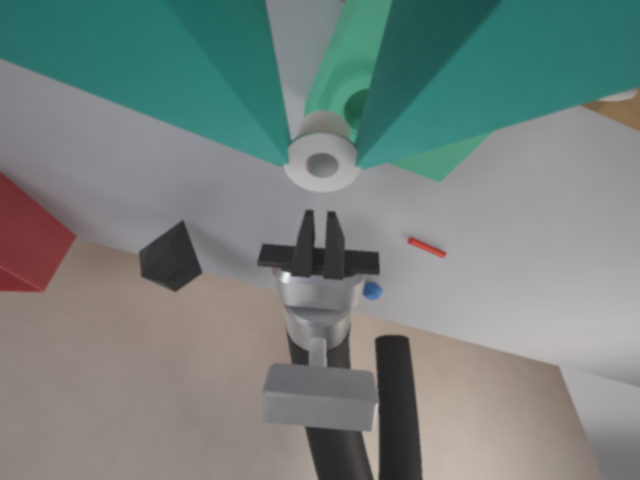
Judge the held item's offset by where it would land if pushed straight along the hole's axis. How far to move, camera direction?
7.6 mm away from the camera.
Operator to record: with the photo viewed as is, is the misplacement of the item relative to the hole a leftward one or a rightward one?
Leftward
